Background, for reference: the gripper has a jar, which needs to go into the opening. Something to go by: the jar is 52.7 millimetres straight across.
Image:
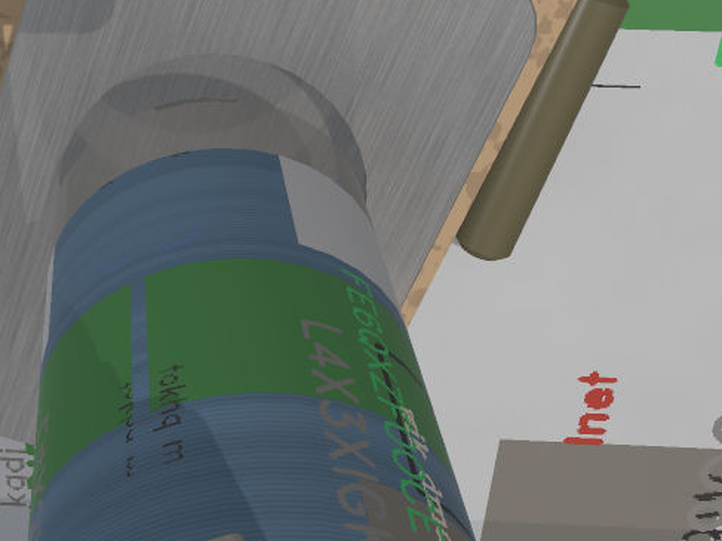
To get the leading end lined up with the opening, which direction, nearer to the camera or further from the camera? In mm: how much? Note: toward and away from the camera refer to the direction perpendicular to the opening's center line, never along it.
0.3 mm further
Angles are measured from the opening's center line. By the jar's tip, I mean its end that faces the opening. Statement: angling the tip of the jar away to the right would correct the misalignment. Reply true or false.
true
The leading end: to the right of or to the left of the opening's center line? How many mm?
0.9 mm left
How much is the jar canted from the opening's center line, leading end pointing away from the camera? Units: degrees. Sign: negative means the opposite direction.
-8.9
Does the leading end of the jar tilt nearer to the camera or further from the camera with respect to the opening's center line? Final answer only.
nearer
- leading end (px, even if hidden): (207, 223)
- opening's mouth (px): (211, 198)
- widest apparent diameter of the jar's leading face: 285 px
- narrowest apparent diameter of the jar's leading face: 226 px
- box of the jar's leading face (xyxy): [65, 102, 349, 329]
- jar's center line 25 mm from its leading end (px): (219, 324)
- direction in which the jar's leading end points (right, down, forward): [-0.02, -0.56, 0.83]
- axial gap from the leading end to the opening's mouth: 10.1 mm
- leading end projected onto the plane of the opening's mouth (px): (207, 197)
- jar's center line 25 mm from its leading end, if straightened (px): (207, 303)
